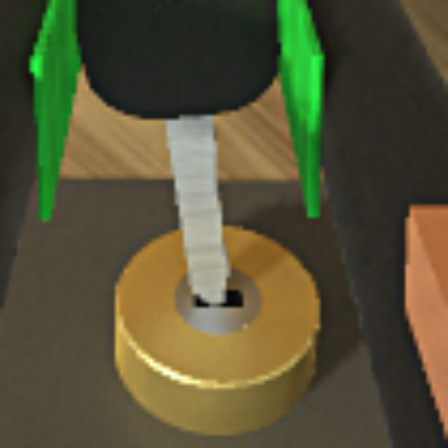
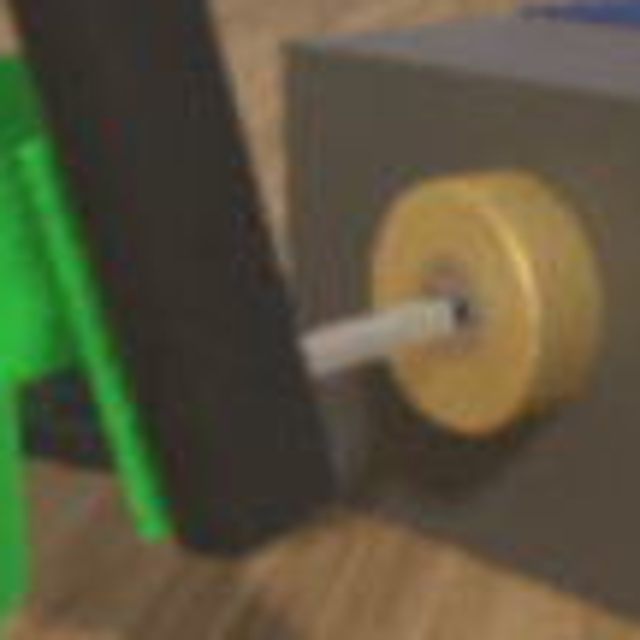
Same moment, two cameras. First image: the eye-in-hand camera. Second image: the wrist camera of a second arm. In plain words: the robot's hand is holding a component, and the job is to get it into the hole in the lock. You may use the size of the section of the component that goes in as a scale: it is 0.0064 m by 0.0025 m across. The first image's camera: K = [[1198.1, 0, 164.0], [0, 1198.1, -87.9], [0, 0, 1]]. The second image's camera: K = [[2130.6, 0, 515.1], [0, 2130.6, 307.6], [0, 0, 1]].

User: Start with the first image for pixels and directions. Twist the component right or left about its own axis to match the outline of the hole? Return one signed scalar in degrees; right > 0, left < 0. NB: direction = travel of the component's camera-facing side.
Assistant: 0
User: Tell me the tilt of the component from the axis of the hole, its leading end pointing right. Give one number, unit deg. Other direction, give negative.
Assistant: 8
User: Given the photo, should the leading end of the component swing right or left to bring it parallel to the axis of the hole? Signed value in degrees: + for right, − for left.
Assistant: -8
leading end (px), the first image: (216, 297)
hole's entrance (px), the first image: (217, 298)
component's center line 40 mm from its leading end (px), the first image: (184, 69)
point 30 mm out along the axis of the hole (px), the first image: (227, 135)
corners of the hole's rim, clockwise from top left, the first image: (193, 290), (241, 290), (243, 307), (193, 306)
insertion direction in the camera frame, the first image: [-0.02, 0.86, 0.51]
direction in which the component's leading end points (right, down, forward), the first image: [0.12, 0.86, 0.49]
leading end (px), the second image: (448, 309)
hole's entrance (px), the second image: (449, 308)
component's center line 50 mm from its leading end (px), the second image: (103, 419)
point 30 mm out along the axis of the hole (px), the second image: (230, 357)
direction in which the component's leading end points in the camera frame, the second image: [0.64, -0.21, 0.74]
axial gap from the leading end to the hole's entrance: 0 mm
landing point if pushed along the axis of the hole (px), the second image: (450, 309)
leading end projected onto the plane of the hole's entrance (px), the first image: (216, 298)
